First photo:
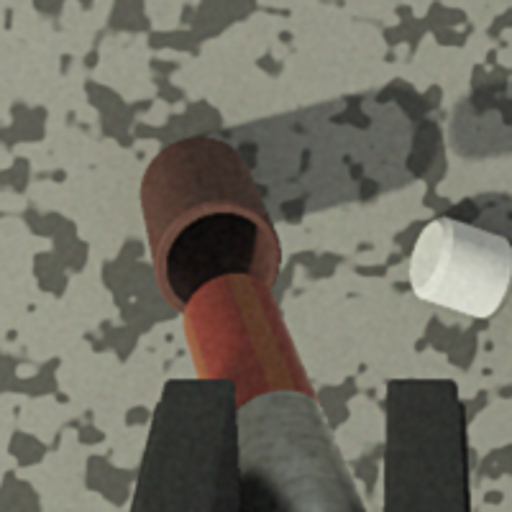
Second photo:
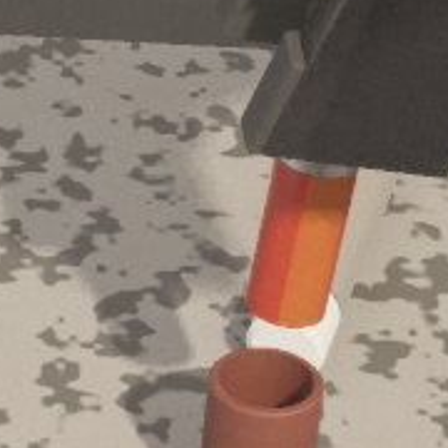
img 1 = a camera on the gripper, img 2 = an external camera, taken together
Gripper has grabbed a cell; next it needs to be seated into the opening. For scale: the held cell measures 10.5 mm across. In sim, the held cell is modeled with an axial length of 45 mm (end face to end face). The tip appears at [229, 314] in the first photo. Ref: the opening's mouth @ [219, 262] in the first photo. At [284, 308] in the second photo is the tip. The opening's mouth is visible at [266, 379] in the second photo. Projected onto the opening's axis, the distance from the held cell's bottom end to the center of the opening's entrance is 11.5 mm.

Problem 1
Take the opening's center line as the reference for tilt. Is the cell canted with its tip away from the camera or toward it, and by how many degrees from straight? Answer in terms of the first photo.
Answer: Tip toward the camera, 7°

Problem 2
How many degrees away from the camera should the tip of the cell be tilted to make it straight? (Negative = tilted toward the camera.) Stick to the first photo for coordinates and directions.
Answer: 7°

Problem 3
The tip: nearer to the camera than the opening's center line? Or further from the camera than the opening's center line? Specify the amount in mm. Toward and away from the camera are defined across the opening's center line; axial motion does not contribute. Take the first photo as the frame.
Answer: Further, 1.0 mm

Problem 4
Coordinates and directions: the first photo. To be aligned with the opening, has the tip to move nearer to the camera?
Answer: Yes

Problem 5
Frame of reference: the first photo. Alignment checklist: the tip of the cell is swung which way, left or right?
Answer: left

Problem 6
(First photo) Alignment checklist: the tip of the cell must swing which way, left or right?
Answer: right

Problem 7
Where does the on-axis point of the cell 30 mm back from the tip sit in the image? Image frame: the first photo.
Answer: [293, 491]

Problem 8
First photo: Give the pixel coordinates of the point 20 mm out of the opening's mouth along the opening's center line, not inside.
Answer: [243, 339]

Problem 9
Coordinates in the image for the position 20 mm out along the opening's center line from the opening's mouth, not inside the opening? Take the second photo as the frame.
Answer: [281, 252]

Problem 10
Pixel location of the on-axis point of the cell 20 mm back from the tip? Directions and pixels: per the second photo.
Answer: [314, 172]

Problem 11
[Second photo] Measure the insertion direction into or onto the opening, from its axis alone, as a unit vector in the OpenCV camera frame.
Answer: [-0.05, 0.81, 0.59]

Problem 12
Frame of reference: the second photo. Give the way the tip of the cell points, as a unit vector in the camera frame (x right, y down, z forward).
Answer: [-0.15, 0.84, 0.52]

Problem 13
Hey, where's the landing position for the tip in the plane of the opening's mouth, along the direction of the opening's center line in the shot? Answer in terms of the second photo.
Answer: [275, 380]

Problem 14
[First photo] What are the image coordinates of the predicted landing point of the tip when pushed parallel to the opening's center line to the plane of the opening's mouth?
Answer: [216, 272]
